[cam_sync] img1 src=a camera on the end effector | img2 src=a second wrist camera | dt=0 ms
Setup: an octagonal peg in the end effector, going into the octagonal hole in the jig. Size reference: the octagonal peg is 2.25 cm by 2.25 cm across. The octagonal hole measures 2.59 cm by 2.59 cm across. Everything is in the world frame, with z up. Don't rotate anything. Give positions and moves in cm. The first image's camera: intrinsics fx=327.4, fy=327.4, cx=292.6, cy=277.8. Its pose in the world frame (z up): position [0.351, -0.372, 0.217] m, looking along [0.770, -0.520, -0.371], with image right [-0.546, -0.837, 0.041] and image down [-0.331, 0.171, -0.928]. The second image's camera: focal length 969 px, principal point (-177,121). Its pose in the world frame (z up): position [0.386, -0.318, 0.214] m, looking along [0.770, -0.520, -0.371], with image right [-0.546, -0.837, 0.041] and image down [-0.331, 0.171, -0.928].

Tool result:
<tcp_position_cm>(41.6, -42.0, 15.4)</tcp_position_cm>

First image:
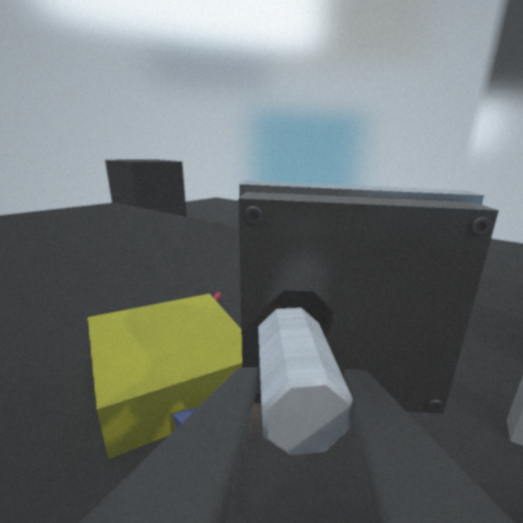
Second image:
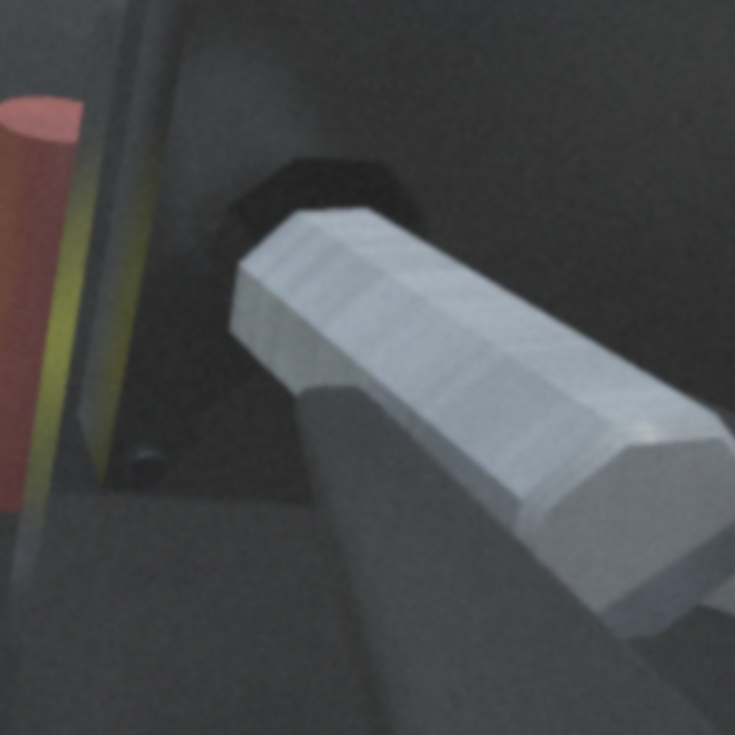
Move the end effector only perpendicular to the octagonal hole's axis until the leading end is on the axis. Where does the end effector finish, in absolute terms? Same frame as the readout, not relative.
(41.4, -42.3, 15.6)
